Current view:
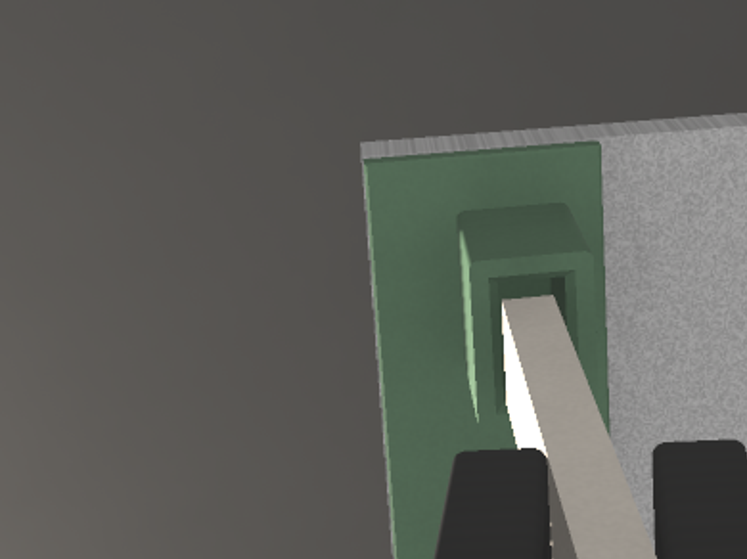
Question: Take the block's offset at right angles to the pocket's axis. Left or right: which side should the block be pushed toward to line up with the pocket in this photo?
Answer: right
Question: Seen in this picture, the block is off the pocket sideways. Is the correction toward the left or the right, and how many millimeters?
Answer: Toward the right, 1.0 mm
